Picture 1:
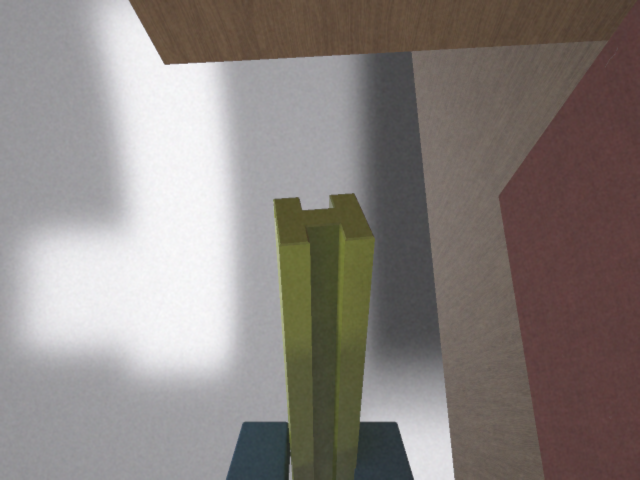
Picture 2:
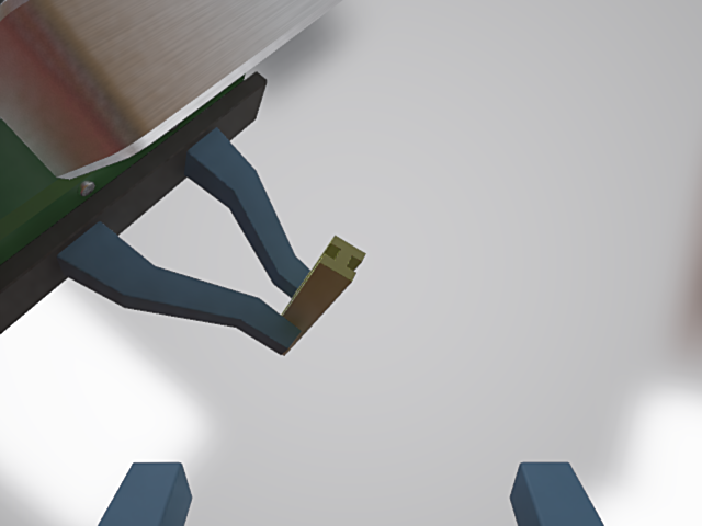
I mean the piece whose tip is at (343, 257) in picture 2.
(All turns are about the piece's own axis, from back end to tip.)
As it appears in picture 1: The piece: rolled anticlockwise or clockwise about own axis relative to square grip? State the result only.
Anticlockwise
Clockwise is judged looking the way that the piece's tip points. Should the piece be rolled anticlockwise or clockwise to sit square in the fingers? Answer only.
Anticlockwise
